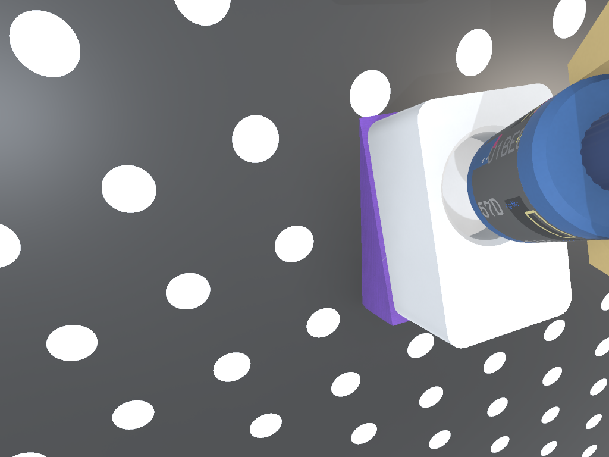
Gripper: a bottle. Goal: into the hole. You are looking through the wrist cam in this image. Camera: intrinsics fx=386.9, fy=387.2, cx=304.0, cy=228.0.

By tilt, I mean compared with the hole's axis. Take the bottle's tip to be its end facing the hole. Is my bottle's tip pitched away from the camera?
Yes.
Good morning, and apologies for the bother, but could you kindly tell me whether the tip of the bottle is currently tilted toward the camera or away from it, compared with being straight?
Away
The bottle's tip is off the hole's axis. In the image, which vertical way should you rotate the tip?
Up
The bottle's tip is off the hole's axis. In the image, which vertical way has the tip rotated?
Down
